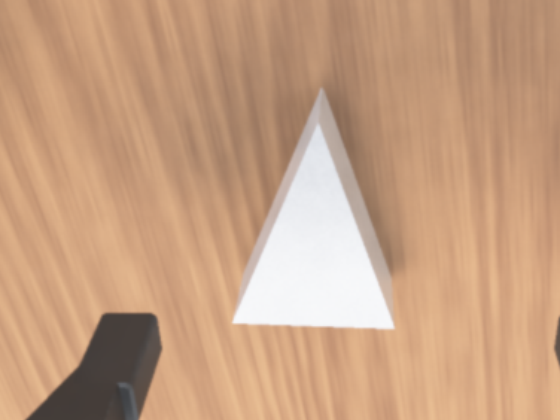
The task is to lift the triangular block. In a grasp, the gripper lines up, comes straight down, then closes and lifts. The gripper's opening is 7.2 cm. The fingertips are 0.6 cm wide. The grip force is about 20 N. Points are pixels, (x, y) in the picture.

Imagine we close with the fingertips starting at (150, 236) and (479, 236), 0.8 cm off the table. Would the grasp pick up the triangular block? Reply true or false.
true
